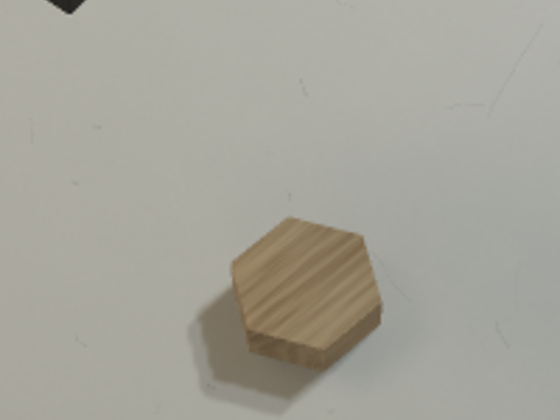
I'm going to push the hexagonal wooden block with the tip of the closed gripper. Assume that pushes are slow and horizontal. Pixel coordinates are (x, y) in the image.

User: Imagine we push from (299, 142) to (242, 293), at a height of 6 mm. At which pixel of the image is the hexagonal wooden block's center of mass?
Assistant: (306, 293)

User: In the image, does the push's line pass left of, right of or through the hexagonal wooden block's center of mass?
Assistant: Left of it

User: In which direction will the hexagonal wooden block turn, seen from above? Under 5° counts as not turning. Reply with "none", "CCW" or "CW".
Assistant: CCW
